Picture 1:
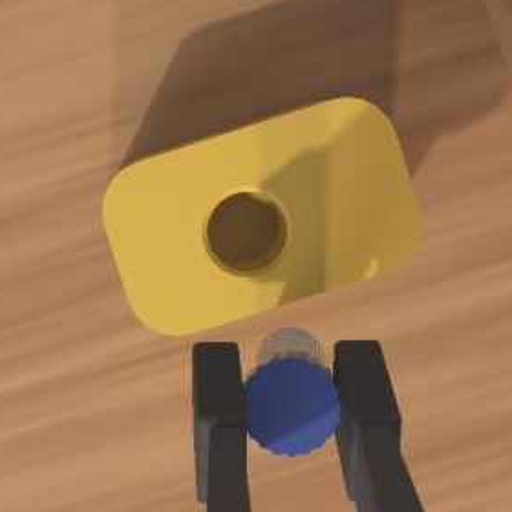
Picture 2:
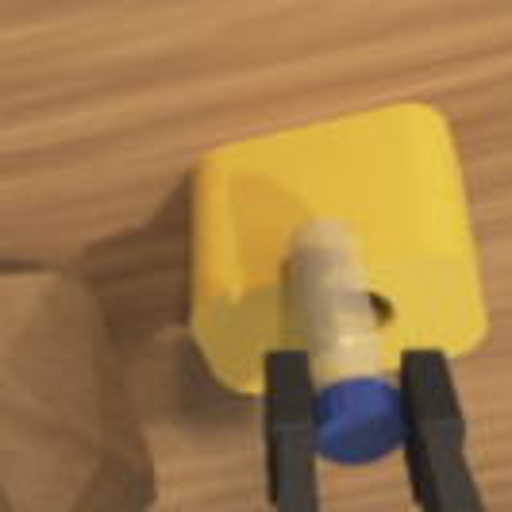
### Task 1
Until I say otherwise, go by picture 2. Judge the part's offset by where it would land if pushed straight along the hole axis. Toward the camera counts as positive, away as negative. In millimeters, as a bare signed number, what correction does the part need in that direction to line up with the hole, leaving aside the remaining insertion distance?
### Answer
-20.0

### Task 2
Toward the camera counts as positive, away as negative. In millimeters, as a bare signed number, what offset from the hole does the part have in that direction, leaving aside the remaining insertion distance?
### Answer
20.0

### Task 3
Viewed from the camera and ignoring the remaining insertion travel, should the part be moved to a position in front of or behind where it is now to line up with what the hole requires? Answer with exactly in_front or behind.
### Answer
behind

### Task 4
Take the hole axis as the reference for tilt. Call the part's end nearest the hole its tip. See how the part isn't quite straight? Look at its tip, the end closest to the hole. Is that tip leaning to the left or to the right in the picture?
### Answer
Left

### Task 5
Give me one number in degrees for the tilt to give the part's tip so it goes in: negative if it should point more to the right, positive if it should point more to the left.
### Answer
-5°

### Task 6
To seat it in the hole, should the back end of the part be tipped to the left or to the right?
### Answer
left

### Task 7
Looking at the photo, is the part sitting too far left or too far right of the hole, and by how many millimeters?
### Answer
Too far left, 4.2 mm

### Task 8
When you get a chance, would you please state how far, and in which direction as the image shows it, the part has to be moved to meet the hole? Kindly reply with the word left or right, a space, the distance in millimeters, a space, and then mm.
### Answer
right 4.2 mm

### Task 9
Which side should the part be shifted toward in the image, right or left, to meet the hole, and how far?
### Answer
Right, 4.2 mm
